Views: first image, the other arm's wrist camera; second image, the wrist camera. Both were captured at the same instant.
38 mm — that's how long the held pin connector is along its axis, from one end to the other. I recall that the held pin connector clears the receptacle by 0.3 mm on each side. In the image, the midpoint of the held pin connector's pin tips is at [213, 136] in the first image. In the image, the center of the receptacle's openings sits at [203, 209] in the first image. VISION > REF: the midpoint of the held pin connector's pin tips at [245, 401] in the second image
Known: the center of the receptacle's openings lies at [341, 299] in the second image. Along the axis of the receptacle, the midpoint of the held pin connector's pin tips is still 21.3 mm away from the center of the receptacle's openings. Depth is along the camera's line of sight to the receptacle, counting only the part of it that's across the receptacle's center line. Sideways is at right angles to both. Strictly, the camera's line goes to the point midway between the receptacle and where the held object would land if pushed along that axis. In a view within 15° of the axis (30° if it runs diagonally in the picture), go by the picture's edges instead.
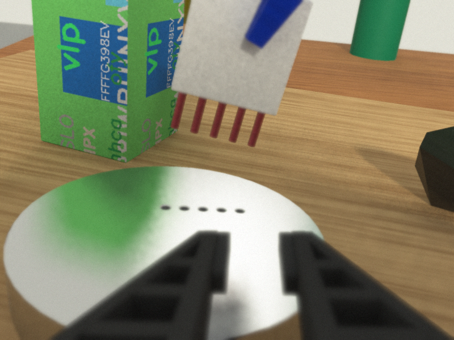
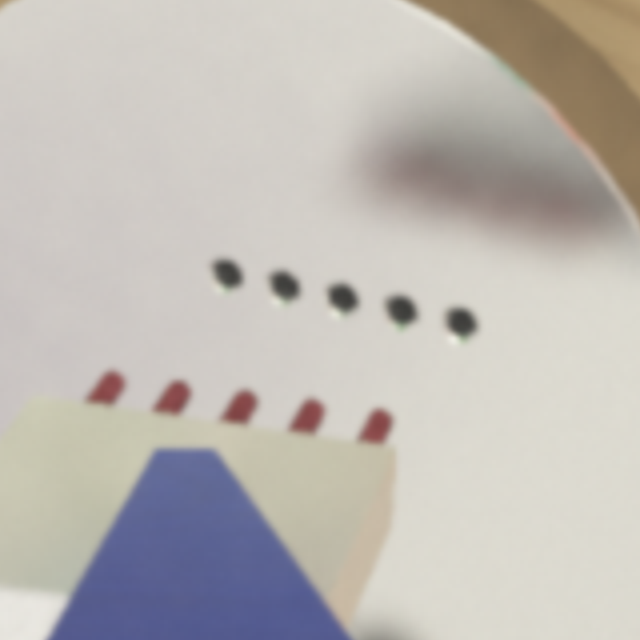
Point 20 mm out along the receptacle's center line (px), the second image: [239, 392]
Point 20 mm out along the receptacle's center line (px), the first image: [208, 141]
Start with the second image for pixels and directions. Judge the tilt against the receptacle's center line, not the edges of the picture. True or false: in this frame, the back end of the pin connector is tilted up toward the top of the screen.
False
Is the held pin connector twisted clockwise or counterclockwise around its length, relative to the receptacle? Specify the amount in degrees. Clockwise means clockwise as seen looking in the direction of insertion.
0°
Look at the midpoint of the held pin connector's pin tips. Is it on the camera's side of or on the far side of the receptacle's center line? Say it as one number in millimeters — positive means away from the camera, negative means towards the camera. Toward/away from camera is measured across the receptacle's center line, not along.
-0.8
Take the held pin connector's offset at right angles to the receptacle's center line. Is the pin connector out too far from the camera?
No
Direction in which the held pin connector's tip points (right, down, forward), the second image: [0.24, -0.27, 0.93]
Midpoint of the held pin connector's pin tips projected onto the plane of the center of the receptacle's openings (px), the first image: [206, 209]
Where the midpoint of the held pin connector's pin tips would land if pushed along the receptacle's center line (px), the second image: [353, 301]
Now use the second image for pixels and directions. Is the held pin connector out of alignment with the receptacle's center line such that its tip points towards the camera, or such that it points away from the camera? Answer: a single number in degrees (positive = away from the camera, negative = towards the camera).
7
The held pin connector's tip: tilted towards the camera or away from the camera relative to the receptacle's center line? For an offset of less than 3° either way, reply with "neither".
Away
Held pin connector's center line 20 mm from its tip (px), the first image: [234, 60]
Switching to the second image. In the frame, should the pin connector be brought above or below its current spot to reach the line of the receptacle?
Above
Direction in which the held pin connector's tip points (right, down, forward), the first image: [-0.27, 0.88, 0.38]
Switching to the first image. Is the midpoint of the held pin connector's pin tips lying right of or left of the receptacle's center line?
Right
